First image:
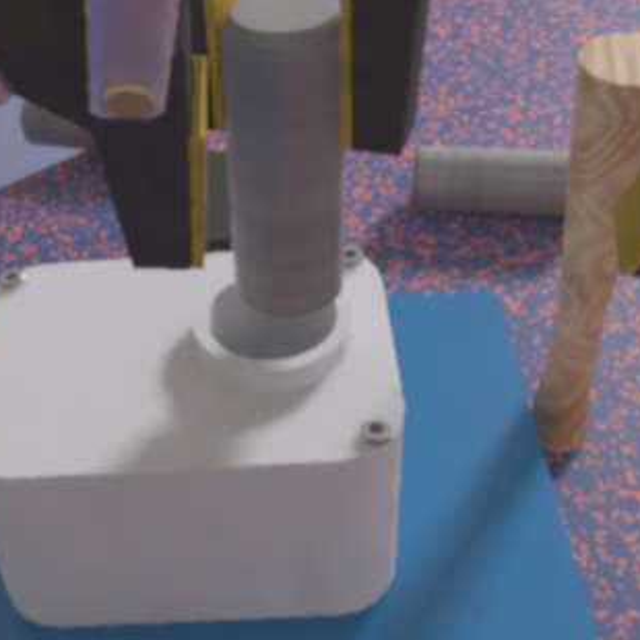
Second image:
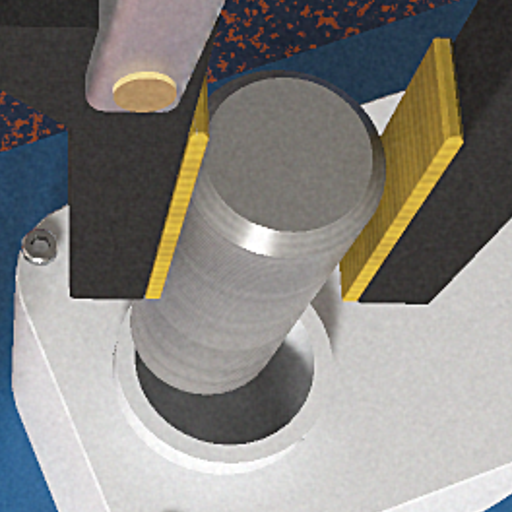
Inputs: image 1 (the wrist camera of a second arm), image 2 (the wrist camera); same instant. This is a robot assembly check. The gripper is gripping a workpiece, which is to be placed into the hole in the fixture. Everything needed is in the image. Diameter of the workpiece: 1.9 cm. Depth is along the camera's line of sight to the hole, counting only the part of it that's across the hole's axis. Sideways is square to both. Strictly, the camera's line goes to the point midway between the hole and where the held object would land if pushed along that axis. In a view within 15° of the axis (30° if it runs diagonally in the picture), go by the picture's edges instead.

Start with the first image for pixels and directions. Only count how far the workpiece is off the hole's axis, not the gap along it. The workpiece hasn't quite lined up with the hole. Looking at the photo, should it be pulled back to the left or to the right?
It should be pulled back to the left.
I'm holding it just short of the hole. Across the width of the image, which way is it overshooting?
To the right.
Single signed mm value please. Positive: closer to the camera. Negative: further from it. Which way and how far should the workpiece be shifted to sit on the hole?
-3
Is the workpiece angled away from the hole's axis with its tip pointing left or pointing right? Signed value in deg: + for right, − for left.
-1
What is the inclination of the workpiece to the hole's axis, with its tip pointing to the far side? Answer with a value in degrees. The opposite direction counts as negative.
-4
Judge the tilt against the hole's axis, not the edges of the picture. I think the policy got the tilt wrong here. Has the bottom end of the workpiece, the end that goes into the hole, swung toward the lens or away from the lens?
toward
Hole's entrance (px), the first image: [271, 314]
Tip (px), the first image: [289, 290]
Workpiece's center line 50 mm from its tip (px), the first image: [283, 18]
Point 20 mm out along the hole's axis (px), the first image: [266, 228]
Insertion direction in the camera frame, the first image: [0.09, 0.72, 0.69]
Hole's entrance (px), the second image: [224, 359]
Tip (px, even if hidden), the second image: [201, 327]
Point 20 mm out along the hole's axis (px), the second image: [252, 301]
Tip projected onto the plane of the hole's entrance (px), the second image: [193, 349]
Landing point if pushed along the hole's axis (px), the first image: [290, 323]
